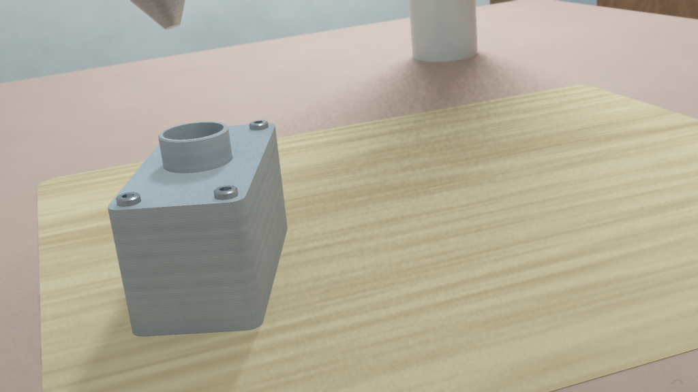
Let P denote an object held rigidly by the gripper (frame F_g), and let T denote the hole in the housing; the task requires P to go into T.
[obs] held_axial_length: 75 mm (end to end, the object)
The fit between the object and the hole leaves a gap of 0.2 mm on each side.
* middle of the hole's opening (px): [193, 130]
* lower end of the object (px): [172, 26]
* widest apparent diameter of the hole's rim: 61 px
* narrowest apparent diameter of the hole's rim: 15 px
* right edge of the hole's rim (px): [223, 126]
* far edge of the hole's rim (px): [192, 123]
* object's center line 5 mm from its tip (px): [166, 10]
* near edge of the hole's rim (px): [194, 138]
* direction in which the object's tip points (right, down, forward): [0.33, 0.94, 0.11]
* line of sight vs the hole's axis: 75°
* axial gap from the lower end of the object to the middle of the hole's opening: 31 mm
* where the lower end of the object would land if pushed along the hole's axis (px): [188, 128]
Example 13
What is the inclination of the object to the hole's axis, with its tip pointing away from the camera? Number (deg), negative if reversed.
-16
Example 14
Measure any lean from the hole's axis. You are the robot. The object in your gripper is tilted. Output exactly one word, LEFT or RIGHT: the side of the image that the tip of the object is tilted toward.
RIGHT
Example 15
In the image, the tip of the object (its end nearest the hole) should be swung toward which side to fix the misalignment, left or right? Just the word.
left
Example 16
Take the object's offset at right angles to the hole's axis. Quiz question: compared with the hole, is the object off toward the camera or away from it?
Away from it
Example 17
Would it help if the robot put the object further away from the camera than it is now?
No
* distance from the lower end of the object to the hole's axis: 4 mm
